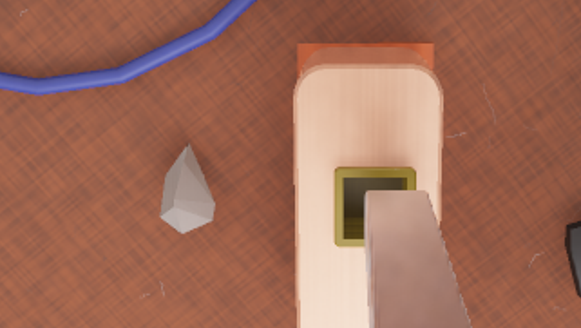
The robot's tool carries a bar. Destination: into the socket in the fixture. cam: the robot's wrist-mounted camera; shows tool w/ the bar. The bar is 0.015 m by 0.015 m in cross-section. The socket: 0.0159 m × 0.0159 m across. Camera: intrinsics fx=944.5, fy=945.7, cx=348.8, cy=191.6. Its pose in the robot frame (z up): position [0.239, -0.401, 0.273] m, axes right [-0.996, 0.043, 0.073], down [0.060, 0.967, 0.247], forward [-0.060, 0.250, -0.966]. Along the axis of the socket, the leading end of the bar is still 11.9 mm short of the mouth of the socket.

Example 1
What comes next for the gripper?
Shift the bar 5 mm left. Then guide it straight in.

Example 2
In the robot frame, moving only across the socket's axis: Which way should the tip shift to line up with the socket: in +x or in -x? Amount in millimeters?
+x, 5 mm

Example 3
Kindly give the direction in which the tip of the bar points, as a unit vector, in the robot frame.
[-0.07, 0.00, -1.00]

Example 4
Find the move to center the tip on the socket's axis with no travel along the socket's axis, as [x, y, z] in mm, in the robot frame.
[4.8, 0.0, -0.3]
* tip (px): (396, 221)
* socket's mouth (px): (374, 208)
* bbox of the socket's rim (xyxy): [342, 177, 407, 239]
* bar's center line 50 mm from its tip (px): (409, 295)
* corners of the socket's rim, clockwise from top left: (342, 177), (407, 177), (406, 239), (343, 239)
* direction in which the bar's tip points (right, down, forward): [0.00, -0.25, 0.97]
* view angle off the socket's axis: 15°
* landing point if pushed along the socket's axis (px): (394, 207)
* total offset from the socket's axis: 5 mm
